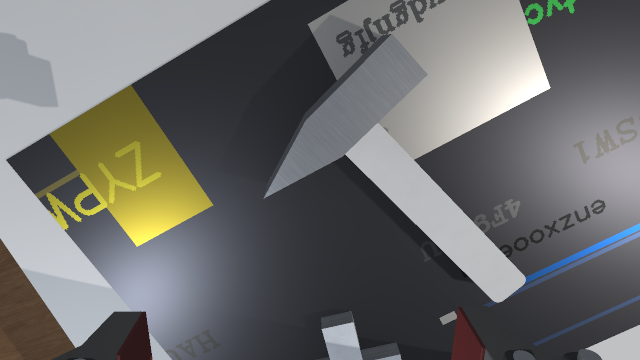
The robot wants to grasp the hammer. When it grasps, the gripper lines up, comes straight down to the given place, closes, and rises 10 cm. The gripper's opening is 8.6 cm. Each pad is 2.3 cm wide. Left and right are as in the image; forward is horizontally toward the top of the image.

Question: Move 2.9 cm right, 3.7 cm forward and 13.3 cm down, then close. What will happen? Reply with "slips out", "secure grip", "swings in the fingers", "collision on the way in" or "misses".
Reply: misses

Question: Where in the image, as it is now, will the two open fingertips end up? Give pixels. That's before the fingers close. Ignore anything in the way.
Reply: (277, 126) and (428, 127)

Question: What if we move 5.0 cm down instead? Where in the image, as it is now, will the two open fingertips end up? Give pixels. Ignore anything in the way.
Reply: (195, 258) and (410, 256)
